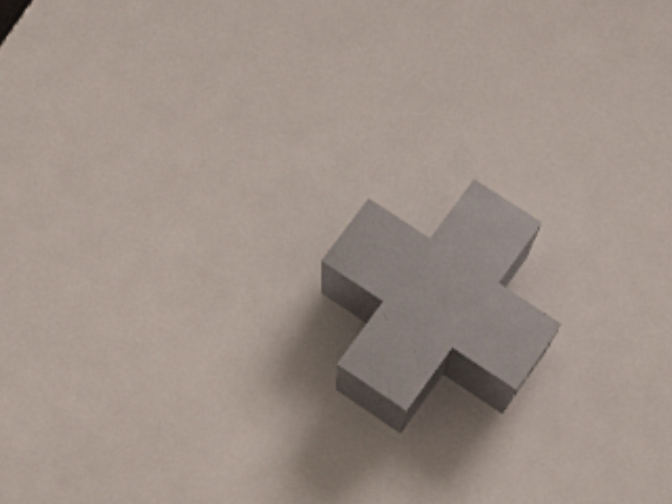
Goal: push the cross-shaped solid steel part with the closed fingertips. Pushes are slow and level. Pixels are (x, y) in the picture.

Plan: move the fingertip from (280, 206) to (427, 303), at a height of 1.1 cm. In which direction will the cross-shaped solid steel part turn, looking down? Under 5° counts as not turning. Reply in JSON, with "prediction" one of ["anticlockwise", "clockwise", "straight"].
{"prediction": "straight"}
